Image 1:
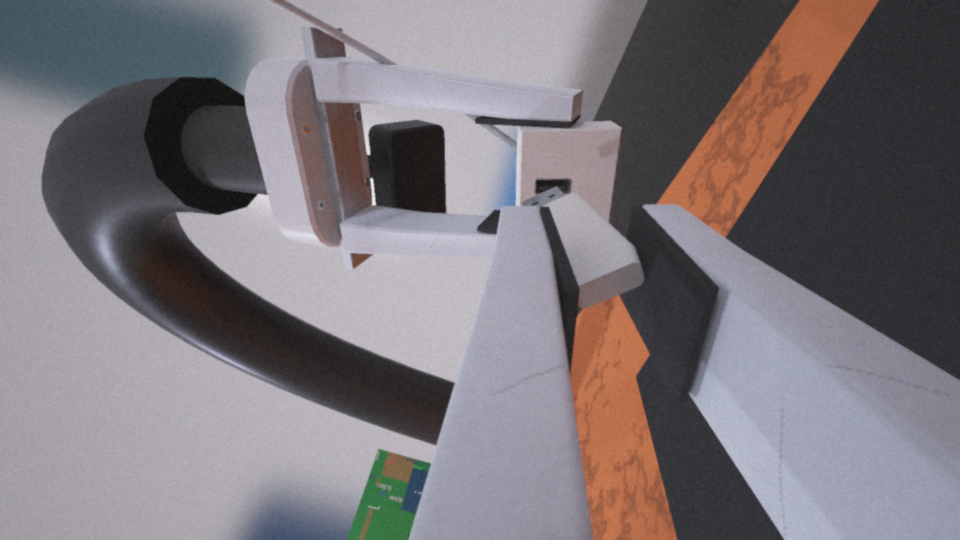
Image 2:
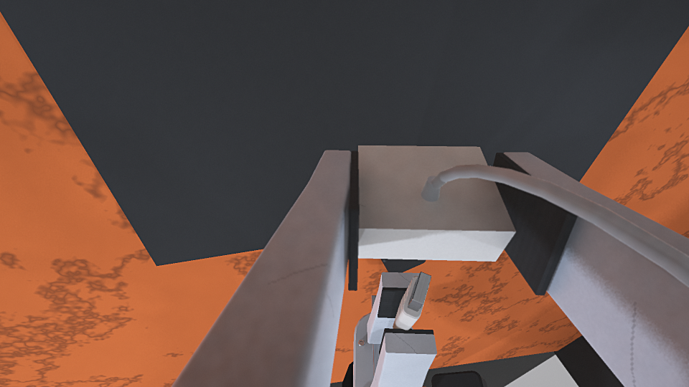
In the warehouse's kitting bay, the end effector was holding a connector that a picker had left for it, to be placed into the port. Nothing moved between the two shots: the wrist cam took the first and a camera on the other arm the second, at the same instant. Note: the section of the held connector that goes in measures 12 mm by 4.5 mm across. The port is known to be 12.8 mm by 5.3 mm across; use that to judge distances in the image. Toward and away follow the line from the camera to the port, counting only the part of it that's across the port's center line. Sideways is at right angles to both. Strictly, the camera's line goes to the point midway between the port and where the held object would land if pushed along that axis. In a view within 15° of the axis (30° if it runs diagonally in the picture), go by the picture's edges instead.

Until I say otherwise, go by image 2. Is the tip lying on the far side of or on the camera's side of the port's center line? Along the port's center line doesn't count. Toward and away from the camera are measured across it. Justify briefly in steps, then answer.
Image 2: tip at (422, 287), port at (420, 227)
Image 1: tip at (541, 200), port at (552, 186)
Let g be the gap along the axis, d the offset away from image 2's camera, and s the offset to the right in image 2
s ≈ 7.0 mm
In image 2 it looks 22.0 mm out along the axis: 0.62 g - 0.78 d + 0.04 s = 22.0
In image 1 it looks -5.0 mm across the axis (right is positive): 1.0 d + 0.06 s = -5.0
Solving: g = 28.2 mm, d = -5.4 mm
Answer: camera's side
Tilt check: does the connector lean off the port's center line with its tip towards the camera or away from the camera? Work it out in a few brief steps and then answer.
Tip at (422, 287)
50 mm back along its center line: (403, 316)
If it were straight, that would be at (404, 331)
The difference has a component of 12.9 px away from the camera
At about 1.91 px/mm, that's 12.9 / 1.91 = 6.8 mm
Its back end leans asin(6.8 / 50) = 8° that way, so its tip points towards the camera
Answer: towards
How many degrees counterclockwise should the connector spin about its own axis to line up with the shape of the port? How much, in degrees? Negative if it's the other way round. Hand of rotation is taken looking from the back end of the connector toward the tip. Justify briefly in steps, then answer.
Across its tip, its midline runs from (416, 284) to (427, 289)
Matched to the port, that would run from (416, 287) to (428, 287)
So it's rolled about 22° counterclockwise
Answer: -22
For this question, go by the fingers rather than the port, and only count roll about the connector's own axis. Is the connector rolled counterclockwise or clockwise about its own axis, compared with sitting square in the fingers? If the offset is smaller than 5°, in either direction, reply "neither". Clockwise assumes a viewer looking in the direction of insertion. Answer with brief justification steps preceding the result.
Across its tip, its midline runs from (416, 284) to (427, 289)
Square in the fingers, that would run from (416, 287) to (428, 287)
So it's rolled about 22° counterclockwise
Answer: counterclockwise
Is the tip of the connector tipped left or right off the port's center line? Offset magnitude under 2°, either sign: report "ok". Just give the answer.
right
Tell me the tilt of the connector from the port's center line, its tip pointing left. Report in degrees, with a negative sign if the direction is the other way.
-3
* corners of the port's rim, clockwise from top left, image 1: (536, 179), (570, 179), (569, 193), (535, 193)
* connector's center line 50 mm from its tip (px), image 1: (602, 277)
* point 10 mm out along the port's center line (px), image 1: (556, 194)
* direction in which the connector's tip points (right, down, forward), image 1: [-0.13, -0.47, 0.87]
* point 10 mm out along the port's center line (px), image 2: (415, 243)
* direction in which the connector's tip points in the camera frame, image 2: [-0.02, -0.56, -0.83]
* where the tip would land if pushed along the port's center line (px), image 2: (437, 247)
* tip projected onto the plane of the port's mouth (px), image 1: (532, 175)
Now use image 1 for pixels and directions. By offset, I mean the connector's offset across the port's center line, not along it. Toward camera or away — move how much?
7.1 mm away from the camera.
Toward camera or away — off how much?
7.1 mm toward the camera.
